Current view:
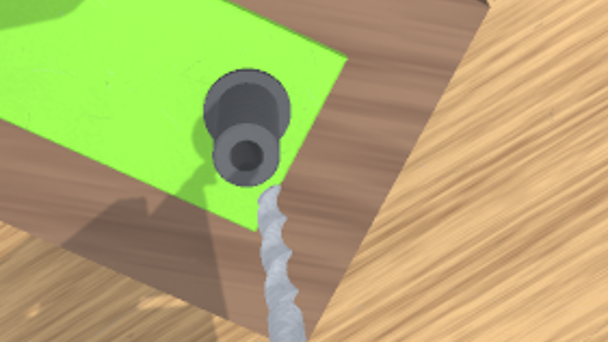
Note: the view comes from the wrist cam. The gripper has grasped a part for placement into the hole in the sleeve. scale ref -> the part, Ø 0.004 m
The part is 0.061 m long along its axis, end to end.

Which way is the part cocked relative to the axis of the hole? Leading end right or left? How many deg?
2 deg left
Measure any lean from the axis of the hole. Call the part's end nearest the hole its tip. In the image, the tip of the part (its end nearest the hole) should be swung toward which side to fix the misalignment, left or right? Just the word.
right
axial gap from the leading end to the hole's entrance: 13.7 mm
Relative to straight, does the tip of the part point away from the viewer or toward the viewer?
away
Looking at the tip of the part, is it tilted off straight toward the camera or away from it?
Away
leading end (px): (269, 194)
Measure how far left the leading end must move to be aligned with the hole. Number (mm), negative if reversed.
3.2
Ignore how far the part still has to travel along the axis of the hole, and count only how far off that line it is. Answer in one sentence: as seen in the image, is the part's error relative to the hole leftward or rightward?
Its error is rightward.
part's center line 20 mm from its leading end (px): (277, 261)
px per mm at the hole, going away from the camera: 6.3
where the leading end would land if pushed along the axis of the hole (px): (268, 151)
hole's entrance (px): (246, 156)
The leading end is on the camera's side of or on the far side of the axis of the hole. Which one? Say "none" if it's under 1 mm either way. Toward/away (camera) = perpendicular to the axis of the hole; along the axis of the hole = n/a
none
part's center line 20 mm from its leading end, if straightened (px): (270, 269)
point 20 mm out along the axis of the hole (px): (245, 221)
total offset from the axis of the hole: 3.3 mm
